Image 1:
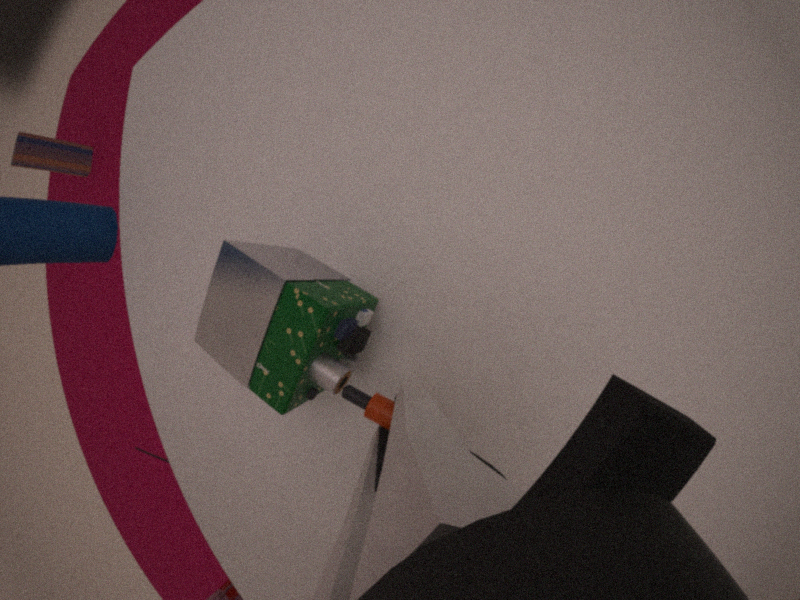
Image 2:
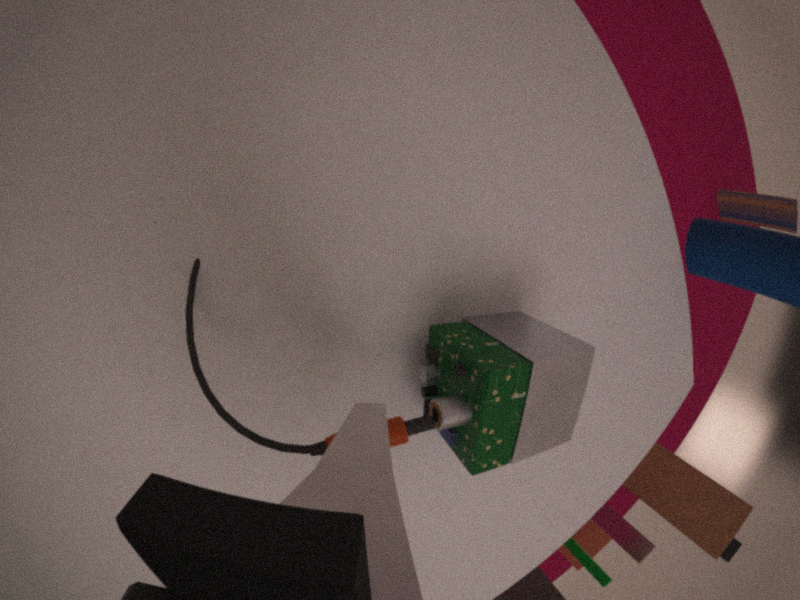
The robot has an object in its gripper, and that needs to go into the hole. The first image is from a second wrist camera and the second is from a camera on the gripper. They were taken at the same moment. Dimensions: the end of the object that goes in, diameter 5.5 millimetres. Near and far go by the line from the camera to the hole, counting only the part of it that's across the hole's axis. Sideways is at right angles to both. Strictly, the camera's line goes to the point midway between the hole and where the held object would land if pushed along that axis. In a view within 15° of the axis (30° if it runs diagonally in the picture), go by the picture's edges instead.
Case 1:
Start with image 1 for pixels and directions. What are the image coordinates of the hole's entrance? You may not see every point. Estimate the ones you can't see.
(343, 382)
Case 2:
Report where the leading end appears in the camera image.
(344, 390)
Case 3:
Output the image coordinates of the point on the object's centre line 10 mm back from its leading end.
(368, 403)
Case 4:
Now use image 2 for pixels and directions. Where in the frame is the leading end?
(432, 421)
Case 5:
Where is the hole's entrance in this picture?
(435, 414)
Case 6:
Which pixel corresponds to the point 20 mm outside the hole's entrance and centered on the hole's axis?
(382, 424)
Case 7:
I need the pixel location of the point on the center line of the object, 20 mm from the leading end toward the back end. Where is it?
(378, 435)
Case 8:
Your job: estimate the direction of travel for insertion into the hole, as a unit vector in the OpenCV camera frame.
[0.95, -0.07, 0.31]
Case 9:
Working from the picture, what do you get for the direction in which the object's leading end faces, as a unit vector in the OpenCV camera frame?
[0.94, -0.15, 0.29]
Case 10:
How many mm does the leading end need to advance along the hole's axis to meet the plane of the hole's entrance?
2.8 mm
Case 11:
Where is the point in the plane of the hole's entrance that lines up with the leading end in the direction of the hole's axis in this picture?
(439, 419)
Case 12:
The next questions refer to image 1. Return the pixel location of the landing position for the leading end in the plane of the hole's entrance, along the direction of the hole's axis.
(338, 386)
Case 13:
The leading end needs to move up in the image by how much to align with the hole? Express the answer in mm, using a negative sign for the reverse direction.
+2.1
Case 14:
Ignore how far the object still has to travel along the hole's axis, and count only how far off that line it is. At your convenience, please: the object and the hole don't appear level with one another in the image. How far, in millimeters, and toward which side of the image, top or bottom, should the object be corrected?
Toward the top, 2.1 mm
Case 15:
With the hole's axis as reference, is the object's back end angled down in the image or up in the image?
up
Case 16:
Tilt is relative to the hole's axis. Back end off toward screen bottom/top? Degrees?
Toward screen top, 4.4°
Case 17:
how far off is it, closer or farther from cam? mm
closer, 3.2 mm
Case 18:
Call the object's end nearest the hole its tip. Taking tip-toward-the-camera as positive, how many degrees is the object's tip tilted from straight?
-2.7 degrees
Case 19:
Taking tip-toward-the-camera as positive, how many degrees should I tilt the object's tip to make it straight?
2.7 degrees
